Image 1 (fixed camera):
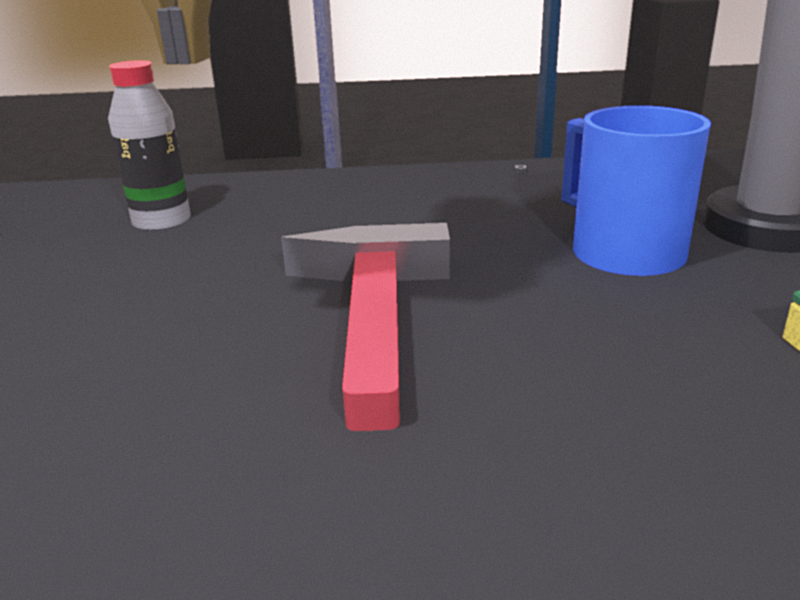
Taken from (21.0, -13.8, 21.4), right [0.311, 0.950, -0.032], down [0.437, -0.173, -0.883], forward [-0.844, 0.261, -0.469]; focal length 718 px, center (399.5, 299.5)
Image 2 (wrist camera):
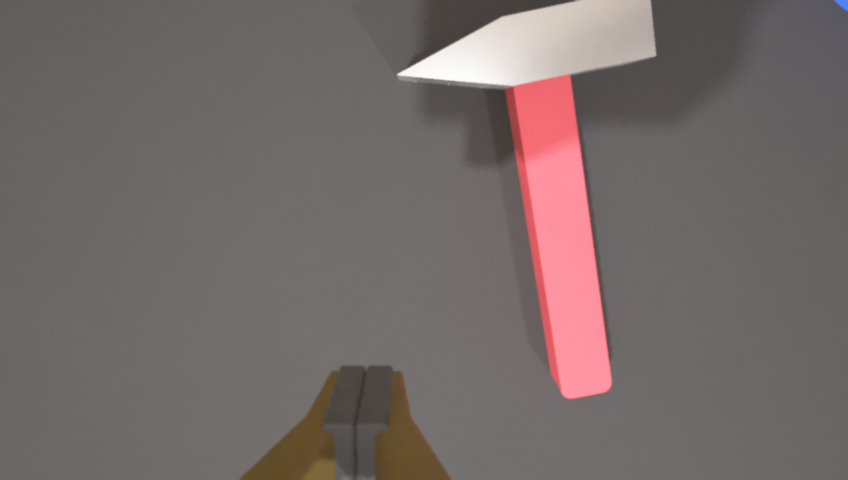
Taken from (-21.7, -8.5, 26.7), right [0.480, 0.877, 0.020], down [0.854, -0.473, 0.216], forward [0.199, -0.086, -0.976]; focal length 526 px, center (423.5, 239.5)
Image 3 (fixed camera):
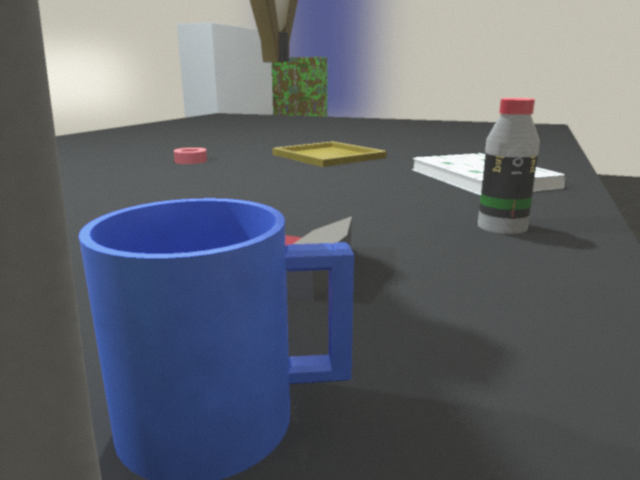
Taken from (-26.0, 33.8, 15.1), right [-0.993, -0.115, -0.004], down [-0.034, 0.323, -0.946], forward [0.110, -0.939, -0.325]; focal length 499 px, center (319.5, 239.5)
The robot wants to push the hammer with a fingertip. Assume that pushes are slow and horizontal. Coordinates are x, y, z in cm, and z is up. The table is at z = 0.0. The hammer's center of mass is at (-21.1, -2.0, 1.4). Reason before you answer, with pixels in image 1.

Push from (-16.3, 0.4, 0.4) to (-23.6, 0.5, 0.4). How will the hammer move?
Center of mass: (381, 258)
Path: (440, 296) to (405, 251)
Looking along the push, its line passes 2.4 cm right of the center of mass.
Pushing on the right turns it counterclockwise.
Answer: It slides, and turns counterclockwise by about 40° (seen from above).
